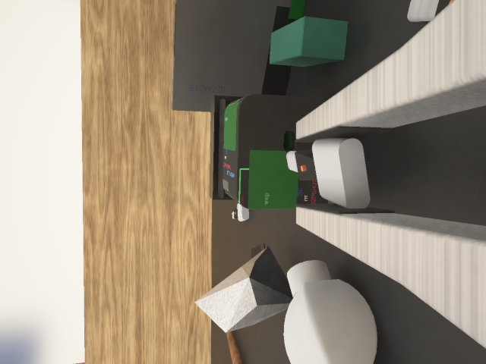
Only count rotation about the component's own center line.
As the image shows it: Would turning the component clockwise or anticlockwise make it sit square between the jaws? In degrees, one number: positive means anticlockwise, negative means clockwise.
-13

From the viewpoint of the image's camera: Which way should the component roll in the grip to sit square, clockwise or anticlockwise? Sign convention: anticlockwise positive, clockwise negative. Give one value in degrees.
-13

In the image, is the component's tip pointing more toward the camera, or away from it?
Away
